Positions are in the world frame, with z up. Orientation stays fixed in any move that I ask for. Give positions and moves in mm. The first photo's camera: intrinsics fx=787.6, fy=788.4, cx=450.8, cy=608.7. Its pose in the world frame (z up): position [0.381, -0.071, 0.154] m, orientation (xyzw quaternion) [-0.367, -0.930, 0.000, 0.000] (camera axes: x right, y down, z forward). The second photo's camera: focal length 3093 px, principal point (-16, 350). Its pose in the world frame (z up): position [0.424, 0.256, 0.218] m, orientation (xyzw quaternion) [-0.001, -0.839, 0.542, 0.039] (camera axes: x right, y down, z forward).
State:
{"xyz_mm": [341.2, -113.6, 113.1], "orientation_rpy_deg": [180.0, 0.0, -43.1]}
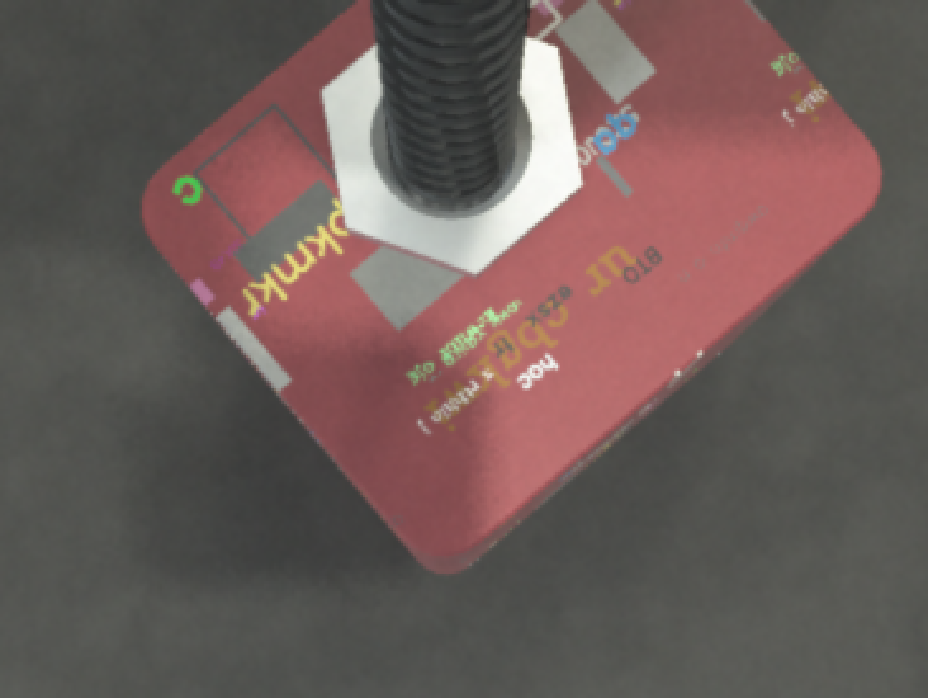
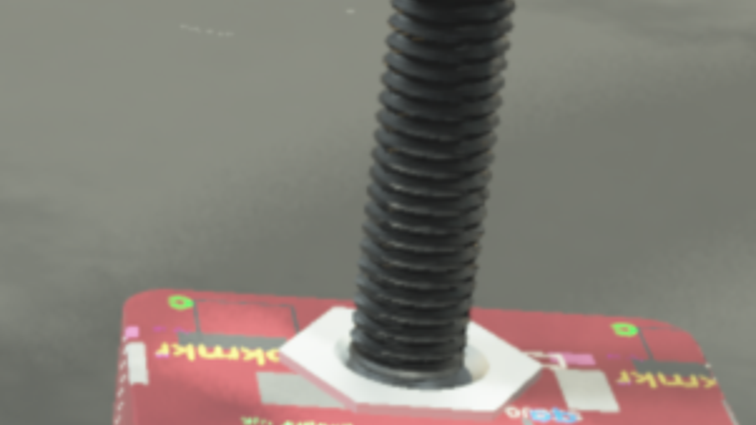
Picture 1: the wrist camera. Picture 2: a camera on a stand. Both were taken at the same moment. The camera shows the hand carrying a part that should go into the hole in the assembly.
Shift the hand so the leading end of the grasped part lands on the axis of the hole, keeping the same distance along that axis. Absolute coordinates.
[340.3, -114.4, 113.1]

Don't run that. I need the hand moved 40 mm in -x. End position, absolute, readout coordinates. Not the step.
[301.2, -113.6, 113.1]
